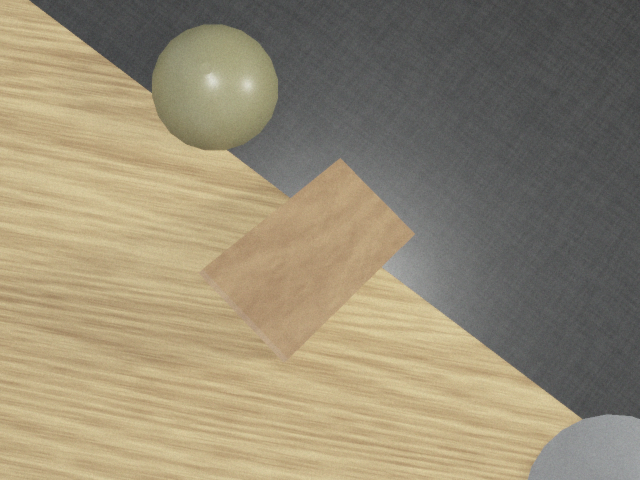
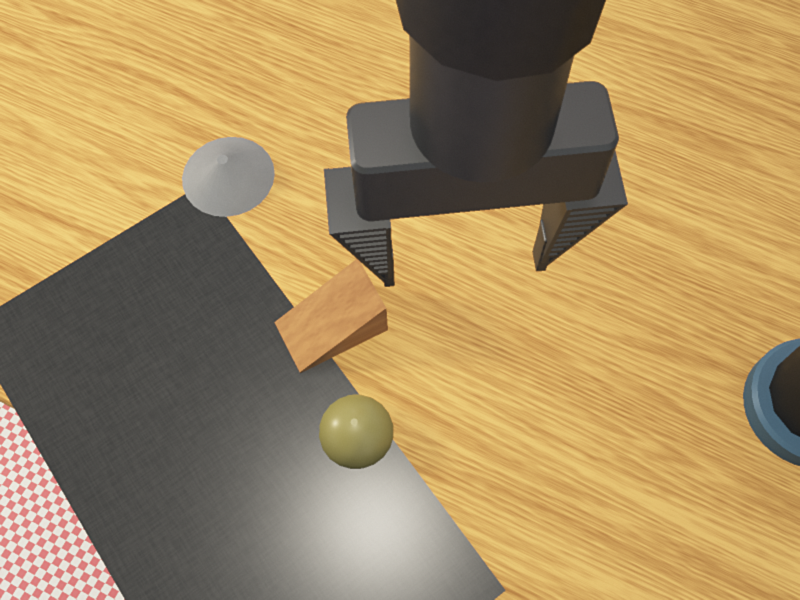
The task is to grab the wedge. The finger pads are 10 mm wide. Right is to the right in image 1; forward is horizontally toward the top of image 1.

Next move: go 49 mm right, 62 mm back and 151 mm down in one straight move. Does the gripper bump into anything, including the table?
Yes
